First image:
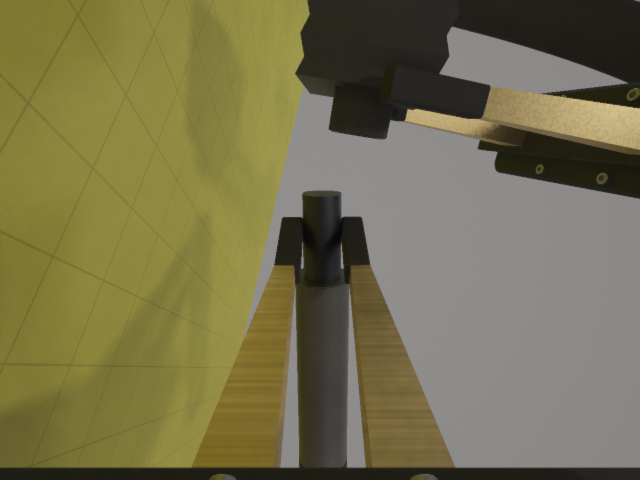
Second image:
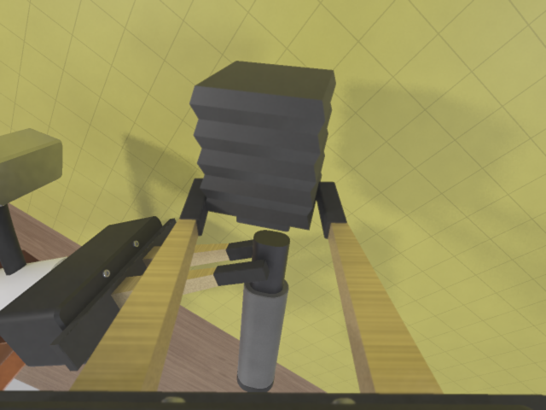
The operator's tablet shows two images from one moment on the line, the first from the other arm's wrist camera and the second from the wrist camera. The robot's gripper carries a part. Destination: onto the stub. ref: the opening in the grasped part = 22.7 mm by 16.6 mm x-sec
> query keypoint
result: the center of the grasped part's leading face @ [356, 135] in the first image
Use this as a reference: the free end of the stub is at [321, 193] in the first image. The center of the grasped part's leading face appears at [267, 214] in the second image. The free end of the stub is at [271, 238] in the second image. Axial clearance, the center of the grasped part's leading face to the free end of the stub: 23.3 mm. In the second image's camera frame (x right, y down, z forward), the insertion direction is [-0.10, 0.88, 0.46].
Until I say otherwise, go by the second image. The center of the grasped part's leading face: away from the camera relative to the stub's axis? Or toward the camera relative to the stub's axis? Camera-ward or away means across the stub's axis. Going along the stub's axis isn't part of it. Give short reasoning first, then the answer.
The second image: leading end at [267, 214], stub at [271, 238]
The first image: leading end at [356, 135], stub at [321, 193]
Let g be the gap along the axis, d the offset away from the second image's camera, and s the offset to the right in the second image
s ≈ -4.1 mm
In the second image it looks 11.8 mm out along the axis: 0.83 g + 0.56 d + 0.01 s = 11.8
In the first image it looks 13.9 mm across the axis (right is positive): -0.99 d - 0.12 s = 13.9
Solving: g = 23.4 mm, d = -13.5 mm
Answer: toward

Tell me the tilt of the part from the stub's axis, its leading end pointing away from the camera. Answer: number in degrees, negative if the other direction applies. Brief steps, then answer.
Leading end at [267, 214]
50 mm back along its center line: [270, 123]
If it were straight, that would be at [277, 118]
The difference has a component of 4.0 px toward the camera
At about 0.51 px/mm, that's 4.0 / 0.51 = 7.8 mm
Its rear end leans asin(7.8 / 50) = 9° that way, so its leading end points away from the camera
Answer: 9

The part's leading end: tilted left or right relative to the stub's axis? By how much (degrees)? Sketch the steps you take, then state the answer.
Leading end at [267, 214]
50 mm back along its center line: [270, 123]
If it were straight, that would be at [277, 118]
The difference has a component of 6.1 px left
At about 2.27 px/mm, that's 6.1 / 2.27 = 2.7 mm
Its rear end leans asin(2.7 / 50) = 3° that way, so its leading end points right
Answer: right, 3°

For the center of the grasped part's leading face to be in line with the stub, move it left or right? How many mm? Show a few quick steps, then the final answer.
Leading end at [267, 214], stub at [271, 238]
Gap along the axis ≈ 23.3 mm
Pushed straight on, it lands at [263, 250]
Its miss has a component of 7.0 px left
Scale that way ≈ 1.72 px/mm
Offset = 7.0 / 1.72 = 4.1 mm
Answer: right, 4.1 mm

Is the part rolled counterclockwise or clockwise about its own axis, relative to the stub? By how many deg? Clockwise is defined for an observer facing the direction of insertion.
clockwise, 4°

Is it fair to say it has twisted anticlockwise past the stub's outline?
No

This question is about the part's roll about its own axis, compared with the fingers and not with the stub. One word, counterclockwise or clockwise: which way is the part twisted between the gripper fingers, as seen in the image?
clockwise

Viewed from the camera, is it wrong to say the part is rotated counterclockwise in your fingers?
Yes
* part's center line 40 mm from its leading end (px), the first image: [376, 23]
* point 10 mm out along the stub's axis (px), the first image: [321, 168]
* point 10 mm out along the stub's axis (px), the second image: [273, 223]
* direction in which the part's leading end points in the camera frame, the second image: [-0.04, 0.80, 0.60]
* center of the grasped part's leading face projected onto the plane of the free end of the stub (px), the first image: [355, 193]
